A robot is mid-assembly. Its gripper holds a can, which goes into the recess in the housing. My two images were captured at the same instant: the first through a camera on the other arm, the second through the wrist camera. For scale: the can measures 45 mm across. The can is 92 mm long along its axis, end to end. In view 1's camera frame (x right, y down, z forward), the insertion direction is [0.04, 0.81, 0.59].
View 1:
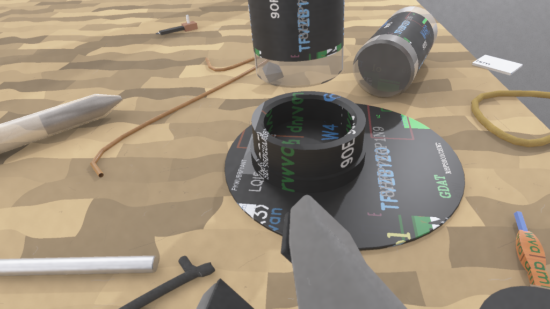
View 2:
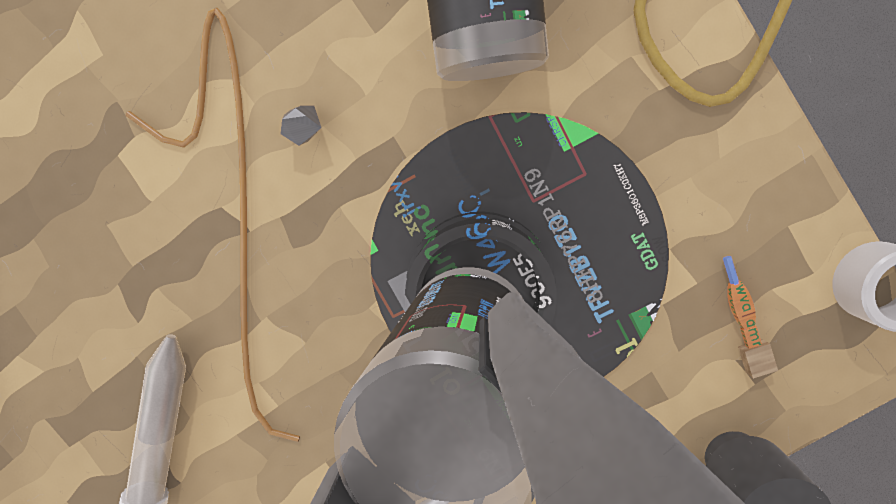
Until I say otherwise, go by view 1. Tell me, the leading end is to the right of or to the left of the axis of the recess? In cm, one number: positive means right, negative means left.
-0.47
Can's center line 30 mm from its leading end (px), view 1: [296, 12]
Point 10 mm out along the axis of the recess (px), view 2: [480, 305]
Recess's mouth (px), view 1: [307, 116]
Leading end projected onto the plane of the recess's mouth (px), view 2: [471, 305]
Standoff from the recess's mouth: 2.77 cm
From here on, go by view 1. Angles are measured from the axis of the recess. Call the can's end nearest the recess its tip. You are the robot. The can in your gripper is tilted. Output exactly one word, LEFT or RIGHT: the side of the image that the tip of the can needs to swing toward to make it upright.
LEFT
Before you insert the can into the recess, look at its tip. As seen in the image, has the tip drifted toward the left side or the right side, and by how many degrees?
The right side, 2 degrees
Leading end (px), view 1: [299, 71]
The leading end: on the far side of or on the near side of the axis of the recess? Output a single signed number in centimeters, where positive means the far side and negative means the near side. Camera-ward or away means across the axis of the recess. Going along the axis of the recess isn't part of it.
-0.04
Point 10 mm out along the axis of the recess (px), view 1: [308, 101]
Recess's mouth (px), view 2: [480, 298]
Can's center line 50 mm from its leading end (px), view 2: [456, 378]
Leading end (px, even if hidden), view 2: [469, 325]
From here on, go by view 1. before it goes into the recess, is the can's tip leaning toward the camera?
yes
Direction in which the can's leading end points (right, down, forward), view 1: [0.08, 0.83, 0.55]
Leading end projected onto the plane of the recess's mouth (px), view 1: [299, 117]
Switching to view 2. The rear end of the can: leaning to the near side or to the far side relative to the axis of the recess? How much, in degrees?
Near side, 1°
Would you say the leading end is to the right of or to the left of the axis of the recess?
Left
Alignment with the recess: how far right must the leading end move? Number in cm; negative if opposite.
0.37
